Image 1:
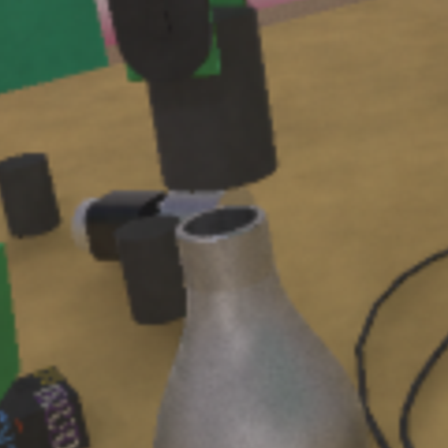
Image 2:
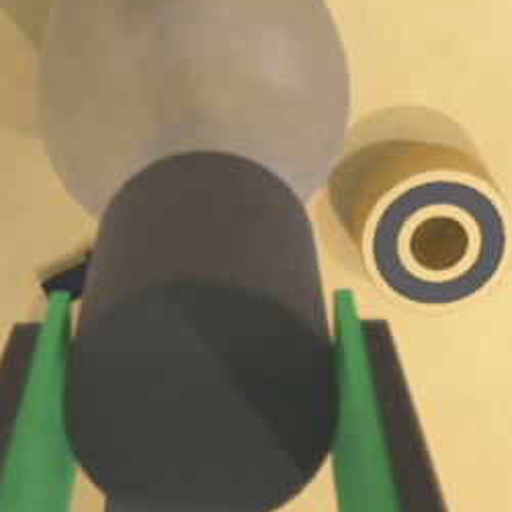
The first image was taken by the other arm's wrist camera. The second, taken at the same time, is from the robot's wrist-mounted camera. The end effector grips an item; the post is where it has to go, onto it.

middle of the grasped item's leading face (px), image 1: (221, 175)
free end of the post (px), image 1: (221, 221)
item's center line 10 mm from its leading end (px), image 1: (213, 125)
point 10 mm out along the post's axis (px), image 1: (212, 173)
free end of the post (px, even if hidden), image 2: (203, 233)
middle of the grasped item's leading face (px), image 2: (205, 254)
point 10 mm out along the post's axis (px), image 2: (206, 271)
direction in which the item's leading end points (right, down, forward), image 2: [-0.01, -0.27, 0.96]
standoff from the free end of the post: 9.5 mm
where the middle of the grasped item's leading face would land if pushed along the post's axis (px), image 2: (202, 218)
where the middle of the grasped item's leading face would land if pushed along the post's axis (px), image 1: (229, 220)

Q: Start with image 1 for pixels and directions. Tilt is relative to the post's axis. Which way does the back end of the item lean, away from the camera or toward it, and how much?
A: Away from the camera, 2 degrees.

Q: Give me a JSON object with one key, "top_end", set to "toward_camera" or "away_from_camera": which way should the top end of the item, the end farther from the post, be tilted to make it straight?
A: {"top_end": "toward_camera"}

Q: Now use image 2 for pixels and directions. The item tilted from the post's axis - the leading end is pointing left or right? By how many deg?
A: 2° right

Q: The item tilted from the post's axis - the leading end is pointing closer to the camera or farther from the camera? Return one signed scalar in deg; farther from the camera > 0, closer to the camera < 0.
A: +1

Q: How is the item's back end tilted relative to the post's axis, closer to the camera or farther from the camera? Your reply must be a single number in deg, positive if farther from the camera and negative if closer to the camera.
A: -1
